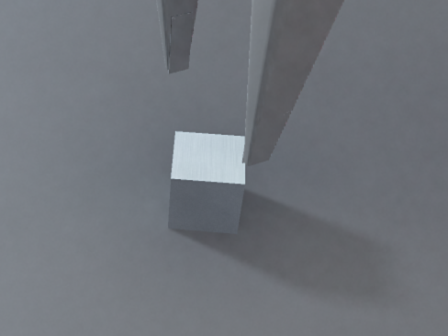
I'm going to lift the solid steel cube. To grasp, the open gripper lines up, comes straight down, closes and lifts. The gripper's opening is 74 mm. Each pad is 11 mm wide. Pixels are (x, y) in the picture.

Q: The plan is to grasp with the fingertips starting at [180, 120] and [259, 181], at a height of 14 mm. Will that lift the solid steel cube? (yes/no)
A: no
